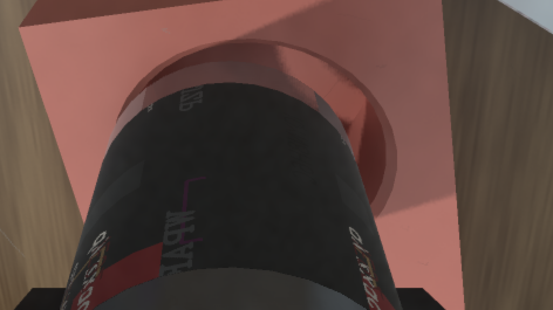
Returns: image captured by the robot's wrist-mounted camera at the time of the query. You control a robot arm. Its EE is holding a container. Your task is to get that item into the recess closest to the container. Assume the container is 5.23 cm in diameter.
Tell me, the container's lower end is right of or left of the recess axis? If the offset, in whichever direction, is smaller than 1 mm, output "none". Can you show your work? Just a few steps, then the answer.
Leading end at (228, 170), recess at (252, 163)
Gap along the axis ≈ 3.6 mm
Pushed straight in, it lands at (229, 159)
Its miss has a component of 22.5 px left
Scale that way ≈ 4.63 px/mm
Offset = 22.5 / 4.63 = 4.9 mm
So: left

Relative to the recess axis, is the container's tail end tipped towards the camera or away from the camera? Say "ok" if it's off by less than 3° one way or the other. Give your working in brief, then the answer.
If it were straight, the container would be seen about 39° from end-on
It's seen about 32° from end-on
Its tail end leans 39 - 32 = 7° towards the camera, so its leading end points away from the camera
So: towards

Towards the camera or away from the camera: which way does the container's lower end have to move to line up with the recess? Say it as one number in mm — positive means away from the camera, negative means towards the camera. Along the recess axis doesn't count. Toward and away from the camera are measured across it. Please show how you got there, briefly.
Leading end at (228, 170), recess at (252, 163)
Gap along the axis ≈ 3.6 mm
Pushed straight in, it lands at (229, 159)
Its miss has a component of 1.0 px towards the camera
Scale that way ≈ 3.72 px/mm
Offset = 1.0 / 3.72 = 0.3 mm
So: 0.3
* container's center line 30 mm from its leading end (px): (229, 262)
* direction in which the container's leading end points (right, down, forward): [0.03, -0.32, 0.95]
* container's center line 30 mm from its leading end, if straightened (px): (216, 278)
